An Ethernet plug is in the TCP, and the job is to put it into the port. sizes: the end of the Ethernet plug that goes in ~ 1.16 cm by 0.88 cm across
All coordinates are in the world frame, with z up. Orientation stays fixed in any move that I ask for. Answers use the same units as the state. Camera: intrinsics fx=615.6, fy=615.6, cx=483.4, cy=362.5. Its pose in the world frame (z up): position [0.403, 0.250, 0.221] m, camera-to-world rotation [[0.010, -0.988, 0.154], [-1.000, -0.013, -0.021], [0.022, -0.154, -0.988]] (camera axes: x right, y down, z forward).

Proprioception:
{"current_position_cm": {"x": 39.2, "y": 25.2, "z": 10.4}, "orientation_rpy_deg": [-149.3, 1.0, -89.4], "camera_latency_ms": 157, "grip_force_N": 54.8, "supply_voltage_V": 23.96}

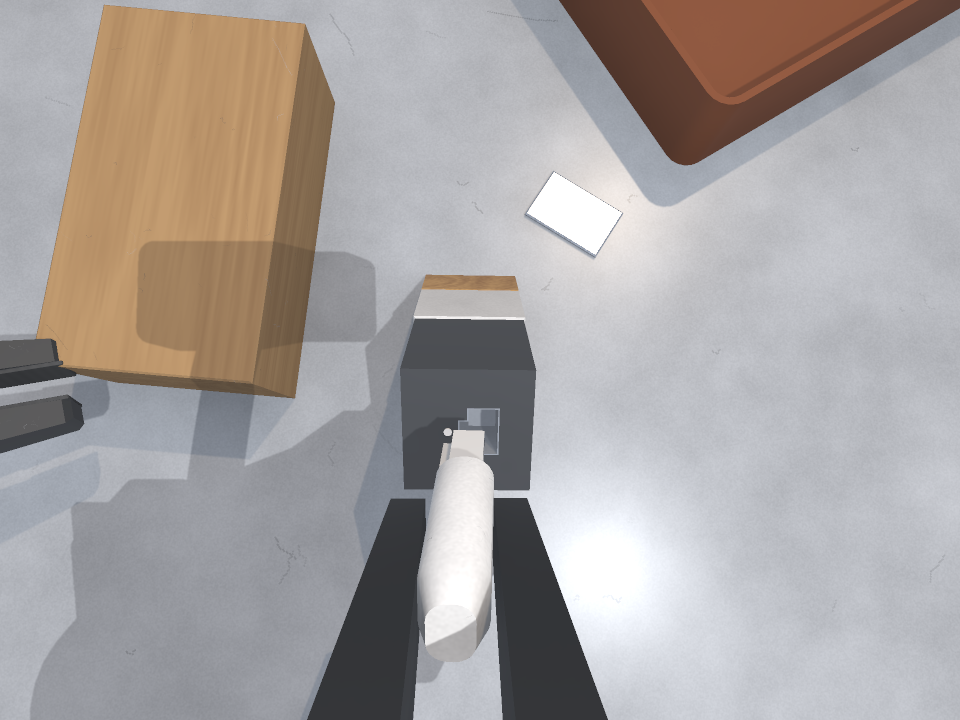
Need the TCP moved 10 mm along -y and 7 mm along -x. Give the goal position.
{"x": 38.5, "y": 24.2, "z": 10.4}
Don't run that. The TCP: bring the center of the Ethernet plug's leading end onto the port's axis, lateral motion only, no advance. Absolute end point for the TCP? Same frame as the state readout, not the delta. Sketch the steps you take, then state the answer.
Now at {"x": 39.2, "y": 25.2, "z": 10.4}
Move by {"x": -0.3, "y": -0.3, "z": -0.2}
x: 39.2 - 0.3 = 38.9
y: 25.2 - 0.3 = 24.9
z: 10.4 - 0.2 = 10.2
So: {"x": 38.9, "y": 24.9, "z": 10.2}
